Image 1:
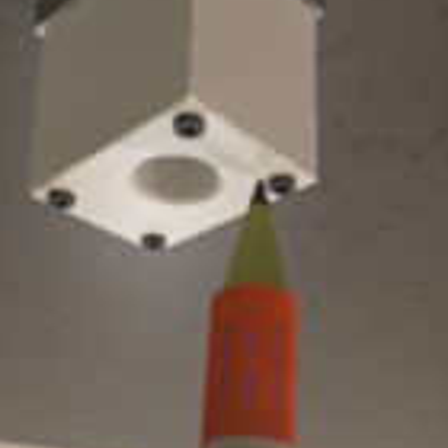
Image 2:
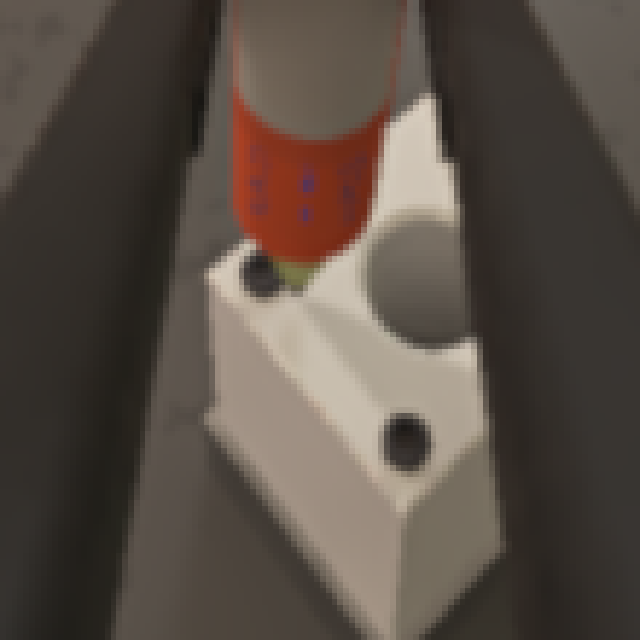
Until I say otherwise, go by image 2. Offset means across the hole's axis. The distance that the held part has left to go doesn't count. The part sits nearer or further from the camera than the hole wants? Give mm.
Nearer, 4 mm.
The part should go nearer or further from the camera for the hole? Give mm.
Further, 4 mm.
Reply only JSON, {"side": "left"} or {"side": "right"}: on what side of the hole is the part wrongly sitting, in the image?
{"side": "left"}
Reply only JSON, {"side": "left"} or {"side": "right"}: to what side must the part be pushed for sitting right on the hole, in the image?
{"side": "right"}
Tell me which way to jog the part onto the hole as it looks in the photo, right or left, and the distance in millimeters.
Right, 18 millimeters
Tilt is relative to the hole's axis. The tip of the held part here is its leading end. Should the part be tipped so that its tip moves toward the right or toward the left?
Its tip should move toward the right.
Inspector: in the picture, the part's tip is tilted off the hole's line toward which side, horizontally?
Left
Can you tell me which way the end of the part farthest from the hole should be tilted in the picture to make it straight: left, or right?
Left
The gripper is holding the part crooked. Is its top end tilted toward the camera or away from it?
toward
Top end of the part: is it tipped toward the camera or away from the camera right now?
toward
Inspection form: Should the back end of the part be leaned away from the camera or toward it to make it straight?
The back end should be leaned 5.7° away from the camera.
